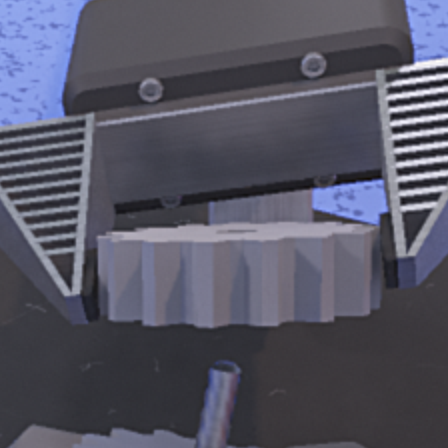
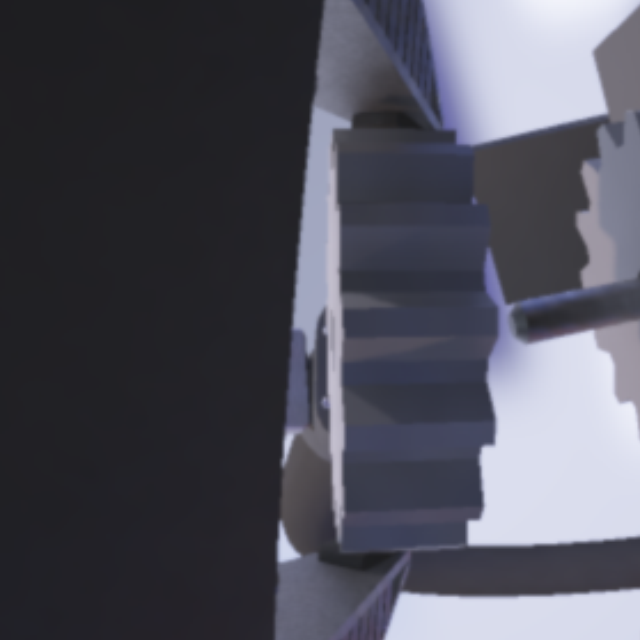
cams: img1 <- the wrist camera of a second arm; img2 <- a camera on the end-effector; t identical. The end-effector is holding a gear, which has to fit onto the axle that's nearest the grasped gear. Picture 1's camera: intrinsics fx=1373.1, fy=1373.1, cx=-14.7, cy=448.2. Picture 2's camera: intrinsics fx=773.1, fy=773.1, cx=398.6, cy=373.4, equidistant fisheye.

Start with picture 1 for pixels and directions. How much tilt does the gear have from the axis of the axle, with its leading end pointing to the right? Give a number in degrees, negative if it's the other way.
11
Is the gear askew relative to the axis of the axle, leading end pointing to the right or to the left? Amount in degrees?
11° right
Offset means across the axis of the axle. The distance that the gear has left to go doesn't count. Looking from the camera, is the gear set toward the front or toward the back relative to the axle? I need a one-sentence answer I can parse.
It is set toward the back.
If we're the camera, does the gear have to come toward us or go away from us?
toward us
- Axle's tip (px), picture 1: x=227, y=362
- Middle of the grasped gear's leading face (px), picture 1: x=237, y=309
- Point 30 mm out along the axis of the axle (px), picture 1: x=257, y=207
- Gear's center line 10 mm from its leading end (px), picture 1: x=237, y=257
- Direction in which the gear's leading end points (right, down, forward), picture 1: [0.04, 0.98, 0.21]
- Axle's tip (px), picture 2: x=511, y=325
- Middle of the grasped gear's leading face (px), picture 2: x=448, y=339
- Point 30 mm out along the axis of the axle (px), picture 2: x=297, y=372
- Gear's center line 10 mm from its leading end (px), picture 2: x=371, y=340
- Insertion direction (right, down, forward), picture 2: [0.97, -0.21, 0.10]
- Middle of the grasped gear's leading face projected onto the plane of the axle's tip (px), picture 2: x=520, y=323
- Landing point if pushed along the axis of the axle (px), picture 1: x=227, y=358
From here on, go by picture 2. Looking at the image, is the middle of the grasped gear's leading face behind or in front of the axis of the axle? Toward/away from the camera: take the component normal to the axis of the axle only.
In front
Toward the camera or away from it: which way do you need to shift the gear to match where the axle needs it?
Away
